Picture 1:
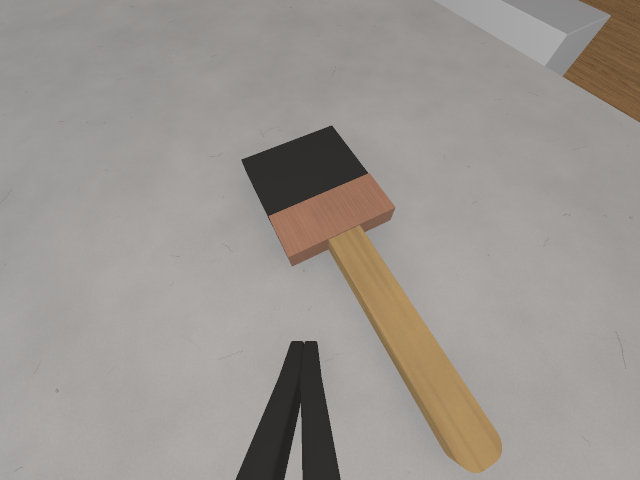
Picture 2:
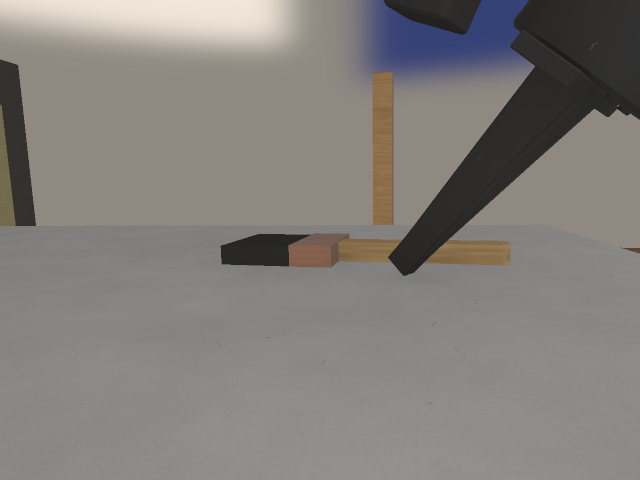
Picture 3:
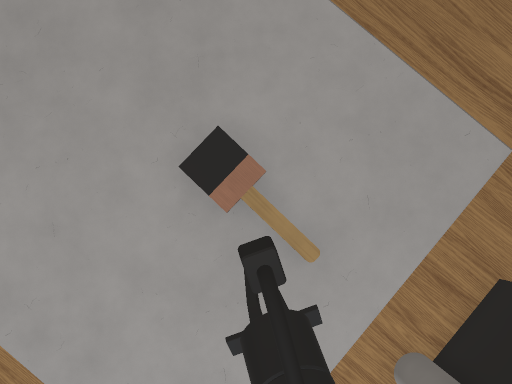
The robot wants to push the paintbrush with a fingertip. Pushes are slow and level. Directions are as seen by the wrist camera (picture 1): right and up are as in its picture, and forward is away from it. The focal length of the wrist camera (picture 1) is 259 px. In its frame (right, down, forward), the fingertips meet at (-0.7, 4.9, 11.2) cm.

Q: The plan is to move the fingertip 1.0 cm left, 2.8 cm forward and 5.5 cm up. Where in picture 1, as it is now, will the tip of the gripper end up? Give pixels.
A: (288, 229)

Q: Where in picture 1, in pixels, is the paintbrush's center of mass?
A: (338, 228)

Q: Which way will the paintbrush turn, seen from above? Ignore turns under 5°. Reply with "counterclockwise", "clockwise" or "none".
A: clockwise

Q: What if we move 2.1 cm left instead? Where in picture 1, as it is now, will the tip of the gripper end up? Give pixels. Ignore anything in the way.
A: (255, 354)

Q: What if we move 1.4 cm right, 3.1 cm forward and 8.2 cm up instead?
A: (333, 181)
